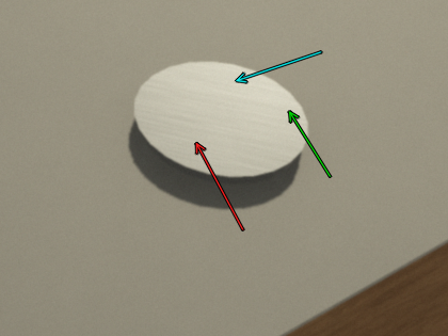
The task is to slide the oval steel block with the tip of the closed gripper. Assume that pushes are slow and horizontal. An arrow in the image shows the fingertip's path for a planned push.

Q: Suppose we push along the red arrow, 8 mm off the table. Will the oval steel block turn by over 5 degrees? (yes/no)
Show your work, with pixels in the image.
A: The push goes from (242, 229) to (196, 143).
In the image, it goes mostly up.
The center of mass is at (220, 123).
The push's line passes left of the center of mass.
Pushing up, left of the center of mass, turns it clockwise.
Answer: yes
